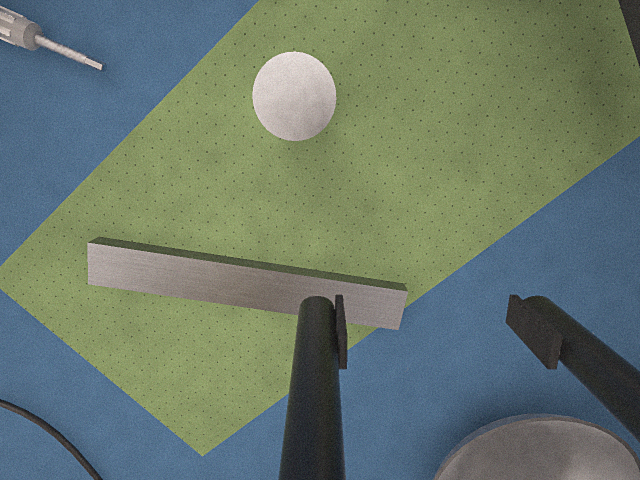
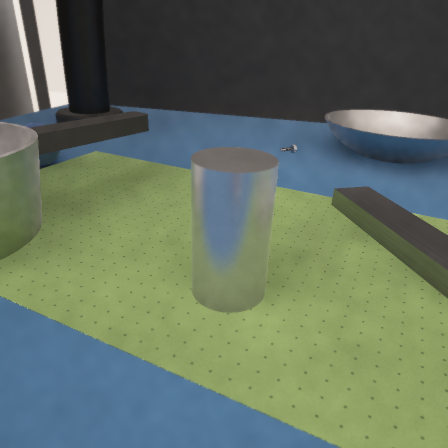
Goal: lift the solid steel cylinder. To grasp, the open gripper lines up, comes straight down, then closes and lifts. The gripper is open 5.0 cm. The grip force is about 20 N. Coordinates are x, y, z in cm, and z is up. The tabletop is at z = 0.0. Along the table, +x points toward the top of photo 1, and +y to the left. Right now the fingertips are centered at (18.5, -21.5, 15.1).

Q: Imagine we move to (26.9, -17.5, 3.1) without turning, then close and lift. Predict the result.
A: It slips out as the fingers close.
